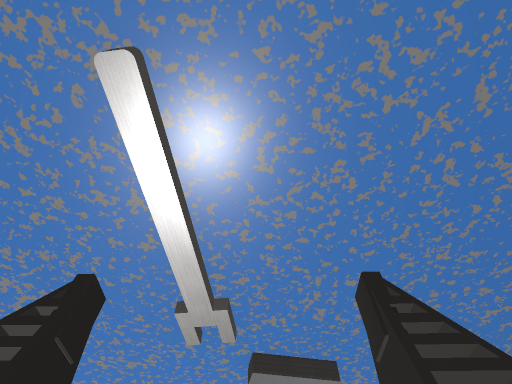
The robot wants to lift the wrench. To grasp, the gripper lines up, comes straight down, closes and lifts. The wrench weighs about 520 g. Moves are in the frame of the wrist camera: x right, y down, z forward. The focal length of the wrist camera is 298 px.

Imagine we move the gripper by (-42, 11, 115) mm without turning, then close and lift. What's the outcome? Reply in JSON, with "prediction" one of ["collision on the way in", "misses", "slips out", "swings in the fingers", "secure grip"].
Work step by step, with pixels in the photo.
Open fingertips: (126, 250) and (244, 249)
Their height above the table: 7 mm
Way in: clear.
The fingers overlap it by 5 mm from their tips.
Width at the pads: 21 mm
Once gripped, the pads press on it about 5° from head-on.
Weight: about 520 g
Center of mass: (183, 249), 1 mm horizontally from the middle of where it's gripped
The pads can hold that.
Answer: {"prediction": "secure grip"}
